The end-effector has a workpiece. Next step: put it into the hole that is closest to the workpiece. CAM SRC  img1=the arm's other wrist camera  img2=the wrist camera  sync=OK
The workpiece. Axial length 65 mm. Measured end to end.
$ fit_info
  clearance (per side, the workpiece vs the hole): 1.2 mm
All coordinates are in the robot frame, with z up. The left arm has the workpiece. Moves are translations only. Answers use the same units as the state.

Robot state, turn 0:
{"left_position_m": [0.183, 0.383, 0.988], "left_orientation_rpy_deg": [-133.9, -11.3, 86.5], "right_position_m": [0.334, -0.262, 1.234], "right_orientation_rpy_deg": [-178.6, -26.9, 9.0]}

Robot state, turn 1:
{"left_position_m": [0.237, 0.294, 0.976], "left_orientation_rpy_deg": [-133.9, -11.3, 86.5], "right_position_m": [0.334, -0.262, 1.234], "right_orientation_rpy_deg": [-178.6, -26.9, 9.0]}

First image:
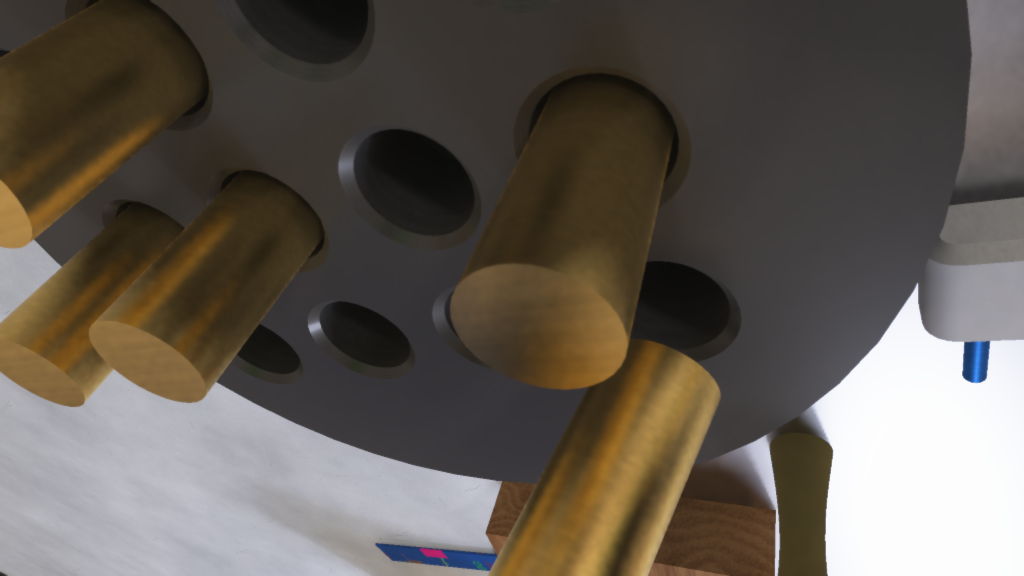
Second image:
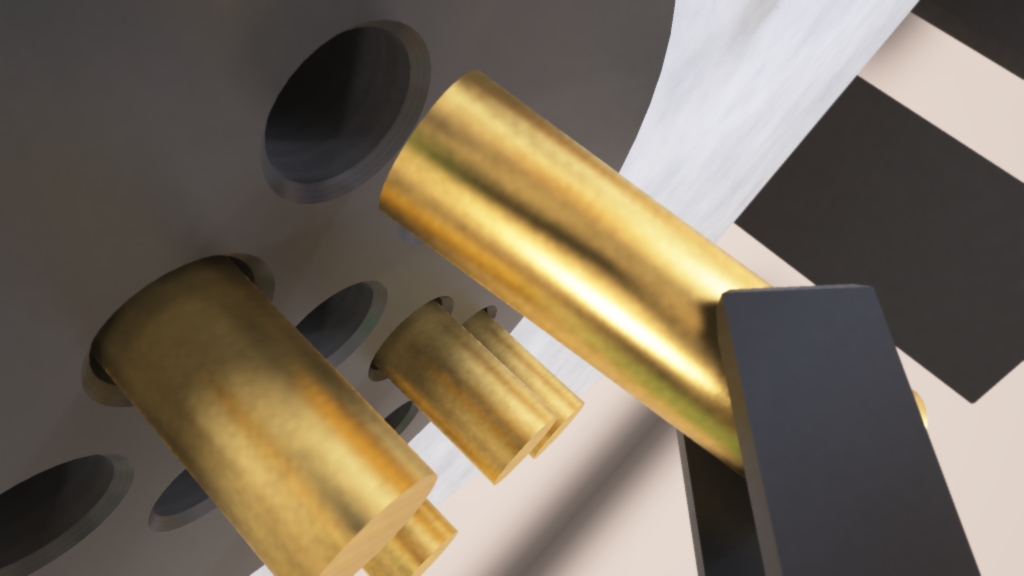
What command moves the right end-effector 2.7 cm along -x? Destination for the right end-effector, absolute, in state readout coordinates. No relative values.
[0.307, -0.262, 1.234]
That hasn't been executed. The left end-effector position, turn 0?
[0.183, 0.383, 0.988]
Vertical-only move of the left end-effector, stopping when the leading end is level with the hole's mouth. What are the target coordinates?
[0.237, 0.294, 0.965]
